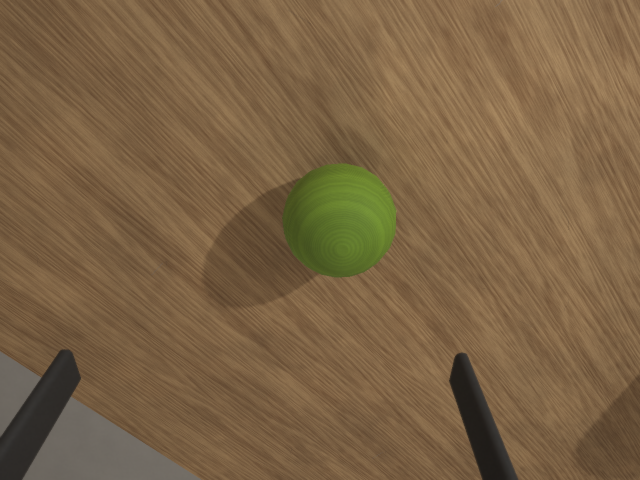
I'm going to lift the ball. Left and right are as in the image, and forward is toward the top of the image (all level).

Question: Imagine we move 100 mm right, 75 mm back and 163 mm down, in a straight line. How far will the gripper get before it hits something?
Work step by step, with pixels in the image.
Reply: Path of the gripper's tip: (266, 365) to (454, 259)
Height above the table: 182 mm to 20 mm
After 152 mm, a finger hits the ball at (348, 264).
Answer: About 152 mm

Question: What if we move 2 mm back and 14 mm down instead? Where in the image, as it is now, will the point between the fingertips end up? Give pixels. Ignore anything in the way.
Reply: (271, 332)

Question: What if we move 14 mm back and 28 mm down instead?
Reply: (277, 330)
